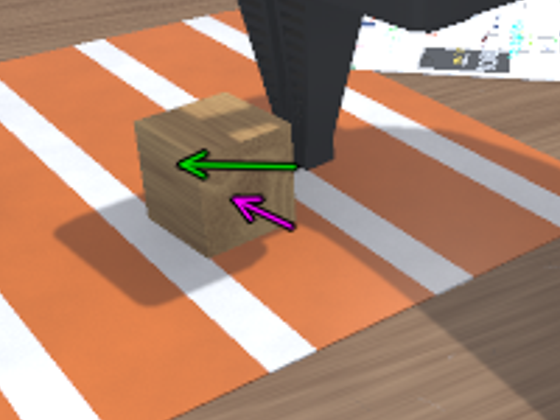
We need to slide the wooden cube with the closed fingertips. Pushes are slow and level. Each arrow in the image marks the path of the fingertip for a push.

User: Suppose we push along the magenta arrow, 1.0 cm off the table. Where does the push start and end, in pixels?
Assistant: From (291, 226) to (235, 199)

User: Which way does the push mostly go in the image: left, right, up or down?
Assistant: left

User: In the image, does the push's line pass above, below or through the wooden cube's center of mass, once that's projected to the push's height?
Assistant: Through it

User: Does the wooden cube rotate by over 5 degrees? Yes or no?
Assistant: No
